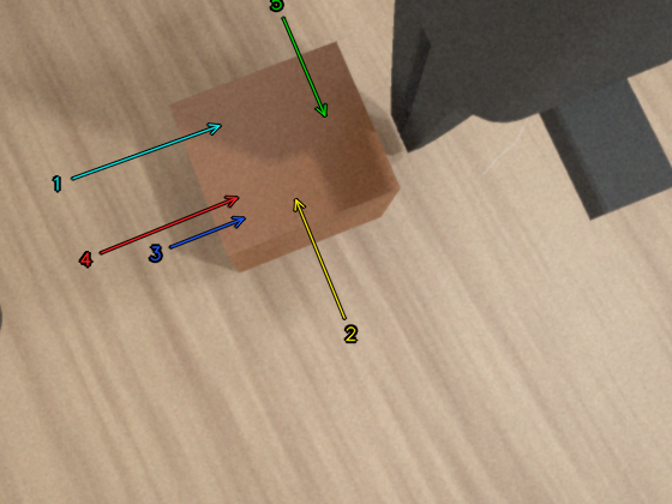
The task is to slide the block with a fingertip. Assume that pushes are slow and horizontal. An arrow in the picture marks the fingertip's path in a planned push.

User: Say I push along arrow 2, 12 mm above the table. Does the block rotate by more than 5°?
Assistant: No.
